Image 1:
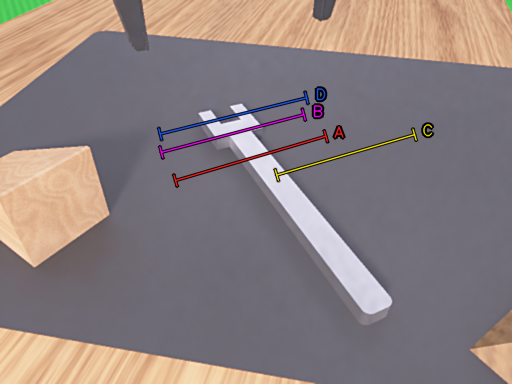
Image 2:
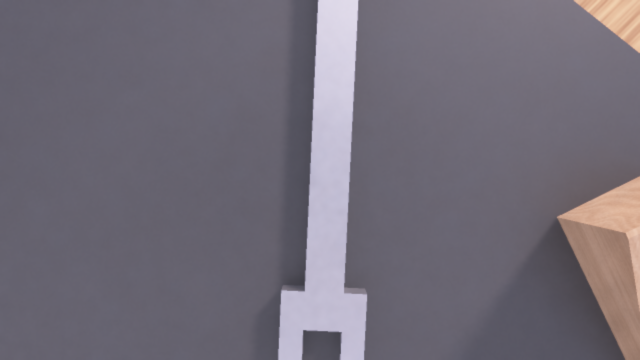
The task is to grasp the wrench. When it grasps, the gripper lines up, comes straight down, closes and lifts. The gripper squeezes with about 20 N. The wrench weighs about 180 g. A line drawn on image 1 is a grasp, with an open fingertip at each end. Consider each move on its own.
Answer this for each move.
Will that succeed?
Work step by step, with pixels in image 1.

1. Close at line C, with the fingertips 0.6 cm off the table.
Open fingertips: (276, 175) and (414, 134)
Way in: a finger hits the wrench at (278, 177).
Answer: No

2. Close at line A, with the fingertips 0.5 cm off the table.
Open fingertips: (175, 180) and (325, 136)
Way in: clear.
The fingers overlap it by 0.4 cm from their tips.
Width at the pads: 1.3 cm
Once gripped, the pads press on it head-on.
Weight: about 180 g
Center of mass: (272, 180), 2.3 cm horizontally from the middle of where it's gripped
The pads can hold that.
Answer: Yes

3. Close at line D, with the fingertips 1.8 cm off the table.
Open fingertips: (160, 133) and (306, 97)
Way in: clear.
Between the pads: nothing. They close 0.9 cm short of it.
Answer: No
